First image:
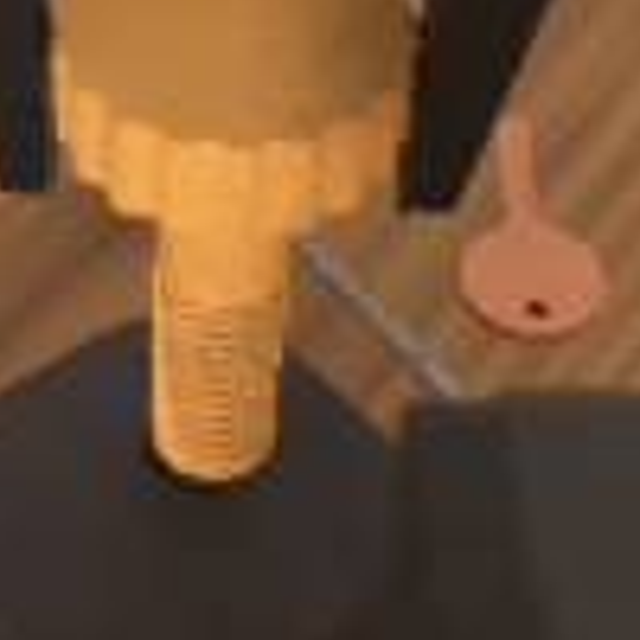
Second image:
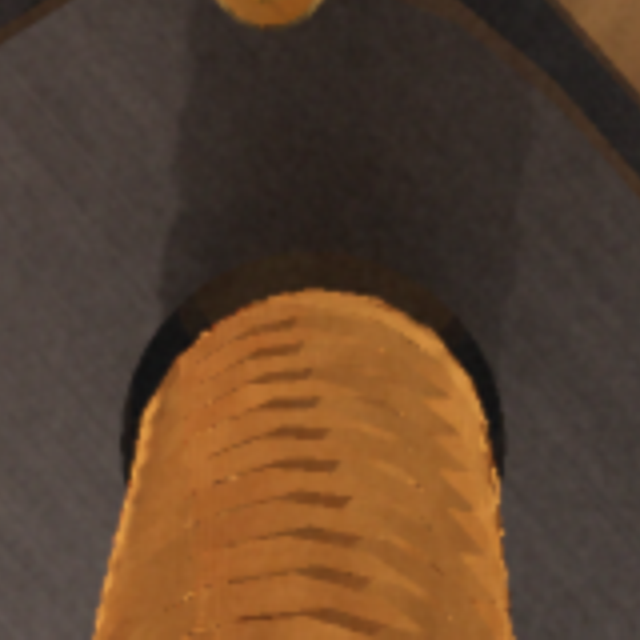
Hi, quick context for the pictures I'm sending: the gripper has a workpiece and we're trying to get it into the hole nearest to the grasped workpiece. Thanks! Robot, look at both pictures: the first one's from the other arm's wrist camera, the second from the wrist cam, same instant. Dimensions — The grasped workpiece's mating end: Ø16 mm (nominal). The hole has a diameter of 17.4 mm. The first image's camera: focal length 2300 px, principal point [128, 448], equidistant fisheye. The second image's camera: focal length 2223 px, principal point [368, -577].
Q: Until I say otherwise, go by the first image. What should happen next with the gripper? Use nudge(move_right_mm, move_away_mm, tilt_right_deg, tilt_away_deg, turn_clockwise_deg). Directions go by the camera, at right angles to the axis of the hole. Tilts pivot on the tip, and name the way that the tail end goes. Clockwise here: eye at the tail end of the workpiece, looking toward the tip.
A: nudge(-0.2, 0.0, 0, 0, 0)
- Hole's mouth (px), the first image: [210, 440]
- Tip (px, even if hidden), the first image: [212, 432]
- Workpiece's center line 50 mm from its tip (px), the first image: [227, 154]
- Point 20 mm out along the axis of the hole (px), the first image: [215, 339]
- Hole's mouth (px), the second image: [312, 443]
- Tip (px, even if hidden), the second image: [317, 460]
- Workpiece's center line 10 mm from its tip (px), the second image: [310, 580]
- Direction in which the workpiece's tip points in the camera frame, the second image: [0.01, -0.01, 1.00]
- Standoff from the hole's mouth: 0.0017 m
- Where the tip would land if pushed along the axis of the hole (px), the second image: [318, 443]
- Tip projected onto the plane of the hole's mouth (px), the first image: [212, 440]
